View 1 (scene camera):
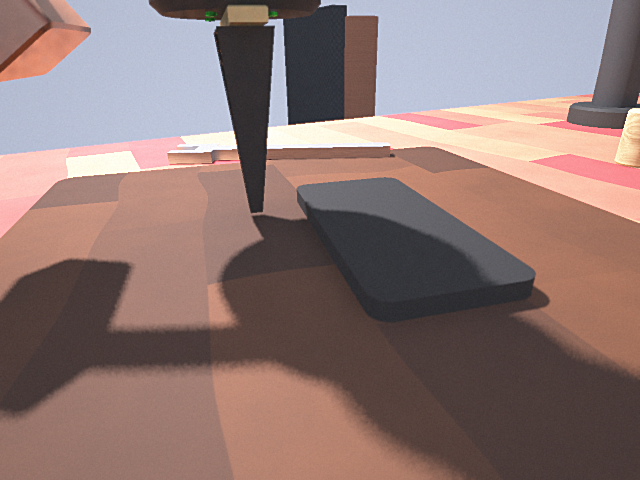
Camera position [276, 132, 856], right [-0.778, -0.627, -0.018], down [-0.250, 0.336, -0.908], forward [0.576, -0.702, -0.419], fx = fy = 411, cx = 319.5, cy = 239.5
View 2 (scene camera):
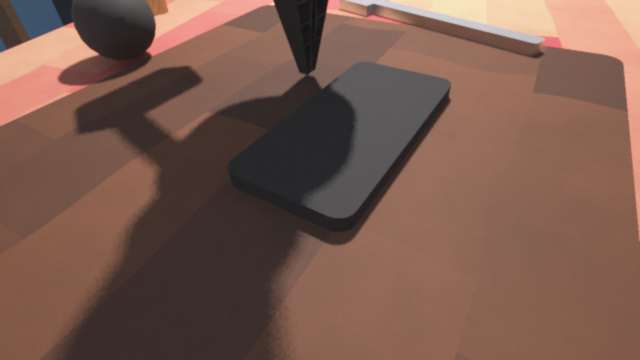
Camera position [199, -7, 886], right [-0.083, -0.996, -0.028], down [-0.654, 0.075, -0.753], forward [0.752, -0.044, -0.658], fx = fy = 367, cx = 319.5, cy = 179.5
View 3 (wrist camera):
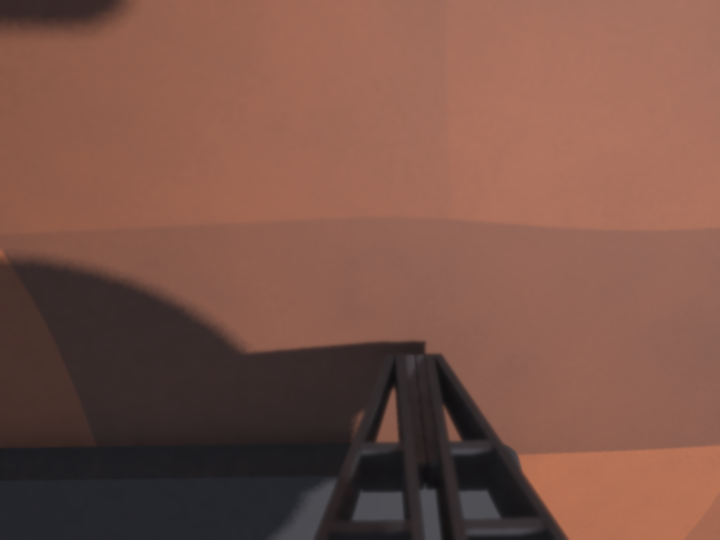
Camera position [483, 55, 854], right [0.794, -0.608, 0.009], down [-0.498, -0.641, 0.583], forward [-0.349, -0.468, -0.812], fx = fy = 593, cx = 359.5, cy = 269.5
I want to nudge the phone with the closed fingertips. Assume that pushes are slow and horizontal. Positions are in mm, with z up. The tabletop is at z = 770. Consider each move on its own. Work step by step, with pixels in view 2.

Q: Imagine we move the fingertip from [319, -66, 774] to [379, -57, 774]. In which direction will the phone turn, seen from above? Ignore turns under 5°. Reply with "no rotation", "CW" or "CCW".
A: Center of mass: [354, 124]
Path: [434, 182] to [386, 114]
Looking along the push, its line passes 21 mm right of the center of mass.
Pushing on the right turns it counterclockwise.
Answer: CCW

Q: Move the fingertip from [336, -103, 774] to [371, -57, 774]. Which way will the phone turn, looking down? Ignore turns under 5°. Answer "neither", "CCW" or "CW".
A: Center of mass: [354, 124]
Path: [497, 153] to [388, 122]
Looking along the push, its line passes 11 mm right of the center of mass.
Pushing on the right turns it counterclockwise.
Answer: CCW
